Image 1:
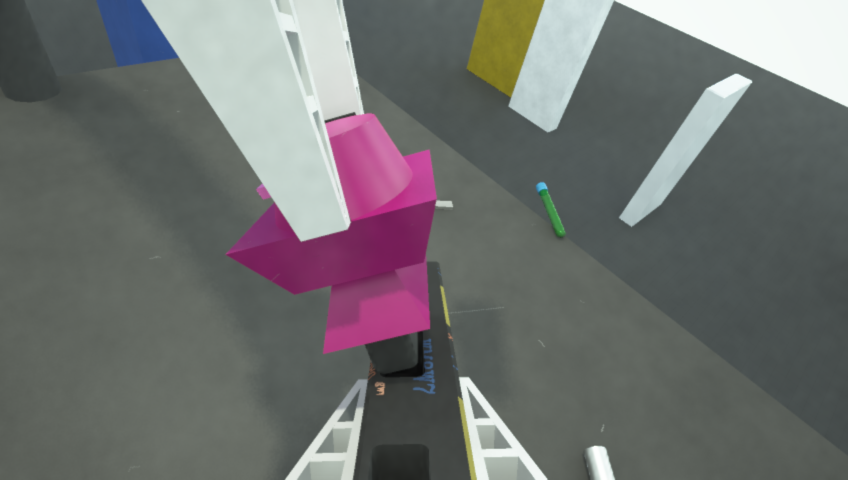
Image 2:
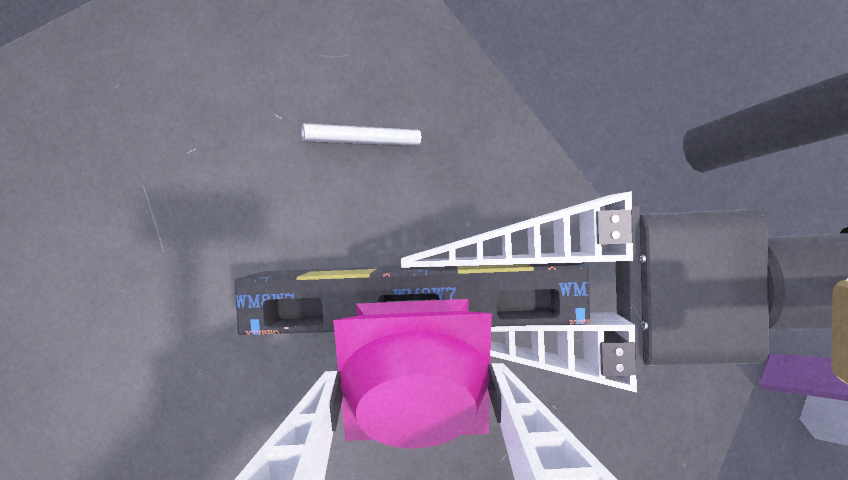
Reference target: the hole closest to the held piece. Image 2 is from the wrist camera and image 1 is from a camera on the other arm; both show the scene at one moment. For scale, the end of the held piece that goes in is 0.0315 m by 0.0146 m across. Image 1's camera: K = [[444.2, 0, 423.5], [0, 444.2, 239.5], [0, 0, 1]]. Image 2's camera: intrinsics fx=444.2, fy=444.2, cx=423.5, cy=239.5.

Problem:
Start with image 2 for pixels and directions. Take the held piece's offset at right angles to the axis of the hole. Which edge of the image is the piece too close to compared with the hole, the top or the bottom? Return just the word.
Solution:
bottom
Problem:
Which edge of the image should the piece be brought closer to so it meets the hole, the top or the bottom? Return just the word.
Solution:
top
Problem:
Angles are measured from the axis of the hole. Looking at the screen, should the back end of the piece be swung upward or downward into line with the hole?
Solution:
upward
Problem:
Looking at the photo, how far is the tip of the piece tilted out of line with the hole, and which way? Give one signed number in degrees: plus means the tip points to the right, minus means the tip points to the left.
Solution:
-6°
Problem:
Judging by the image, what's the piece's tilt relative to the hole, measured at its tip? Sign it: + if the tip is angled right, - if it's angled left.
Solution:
-6°
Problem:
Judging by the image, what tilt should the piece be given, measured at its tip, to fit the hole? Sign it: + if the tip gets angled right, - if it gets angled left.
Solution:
6°
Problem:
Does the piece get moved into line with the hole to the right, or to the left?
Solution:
left
